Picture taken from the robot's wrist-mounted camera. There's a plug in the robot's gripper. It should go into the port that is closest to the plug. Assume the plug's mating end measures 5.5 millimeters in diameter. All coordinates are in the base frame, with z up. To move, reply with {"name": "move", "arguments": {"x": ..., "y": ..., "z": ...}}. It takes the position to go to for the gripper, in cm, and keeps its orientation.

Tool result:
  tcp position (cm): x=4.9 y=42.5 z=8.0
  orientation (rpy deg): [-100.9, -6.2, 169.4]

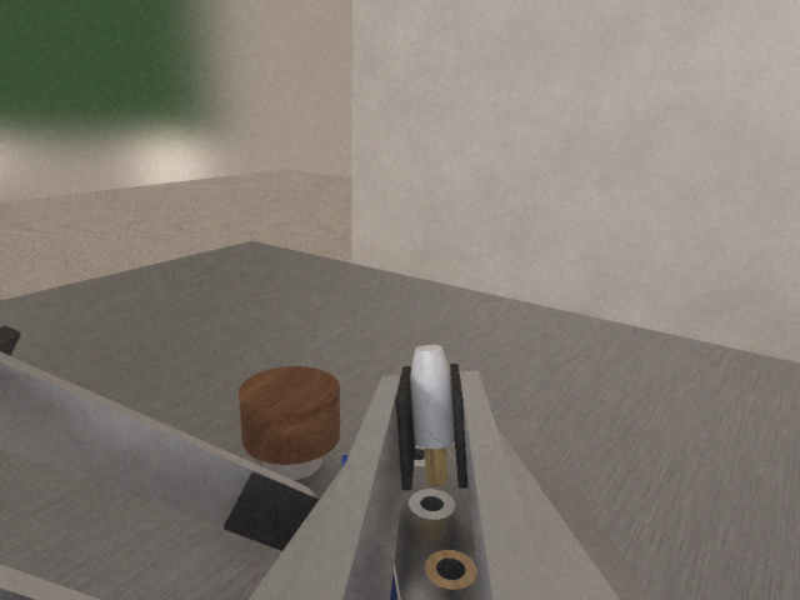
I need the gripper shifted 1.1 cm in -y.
{"name": "move", "arguments": {"x": 4.9, "y": 41.4, "z": 8.0}}
